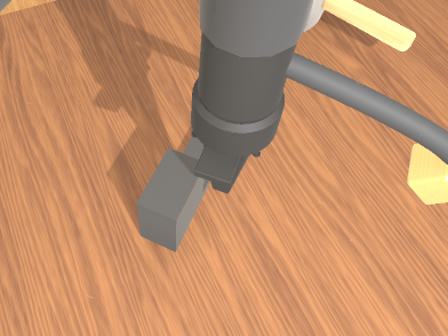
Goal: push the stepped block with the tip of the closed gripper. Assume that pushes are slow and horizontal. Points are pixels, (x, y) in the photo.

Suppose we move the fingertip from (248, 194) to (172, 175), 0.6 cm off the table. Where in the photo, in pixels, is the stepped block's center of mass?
(178, 191)

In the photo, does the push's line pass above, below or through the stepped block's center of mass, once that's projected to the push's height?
Above it

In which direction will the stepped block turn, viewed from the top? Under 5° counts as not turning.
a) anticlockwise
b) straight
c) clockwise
a
